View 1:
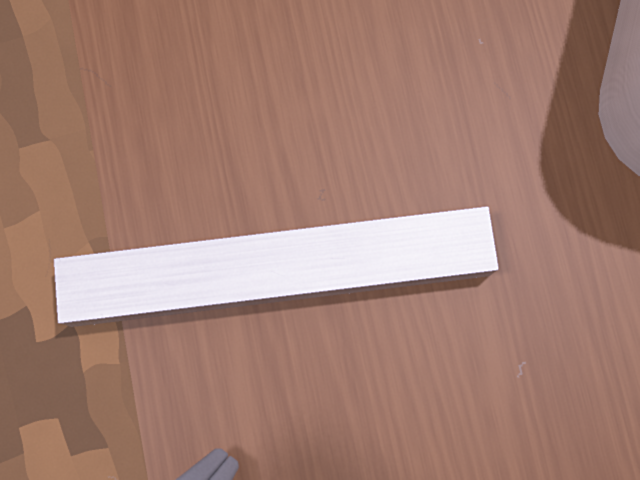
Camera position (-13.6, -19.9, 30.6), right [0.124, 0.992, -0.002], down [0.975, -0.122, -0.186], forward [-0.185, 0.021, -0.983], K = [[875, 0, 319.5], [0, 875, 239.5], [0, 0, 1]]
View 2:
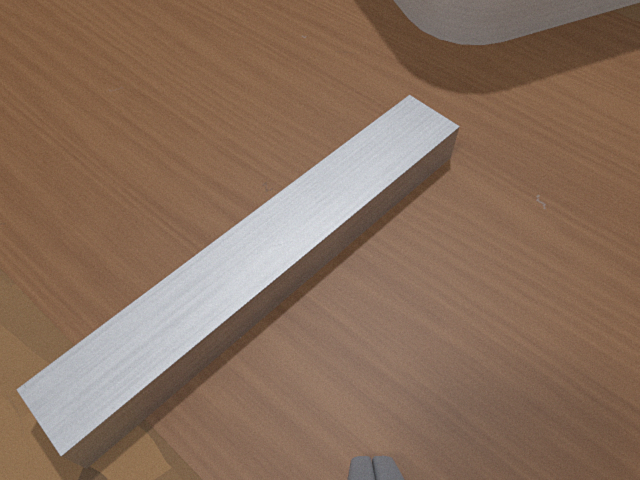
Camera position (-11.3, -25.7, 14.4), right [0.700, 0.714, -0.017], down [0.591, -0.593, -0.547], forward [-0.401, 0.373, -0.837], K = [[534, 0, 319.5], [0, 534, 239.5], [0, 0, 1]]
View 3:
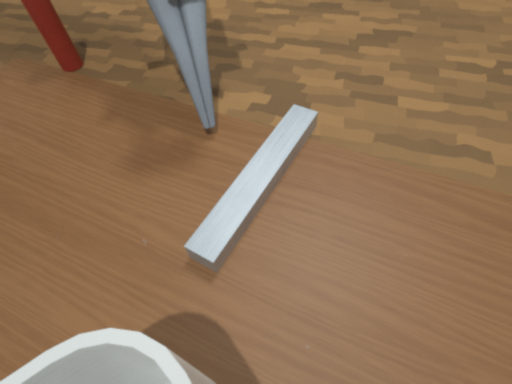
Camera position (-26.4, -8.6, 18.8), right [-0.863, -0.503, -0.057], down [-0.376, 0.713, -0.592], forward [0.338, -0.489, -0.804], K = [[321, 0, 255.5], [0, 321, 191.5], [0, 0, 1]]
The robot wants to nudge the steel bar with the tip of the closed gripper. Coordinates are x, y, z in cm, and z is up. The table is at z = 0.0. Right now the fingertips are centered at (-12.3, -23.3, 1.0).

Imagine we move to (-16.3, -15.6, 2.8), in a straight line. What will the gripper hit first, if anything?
Nothing
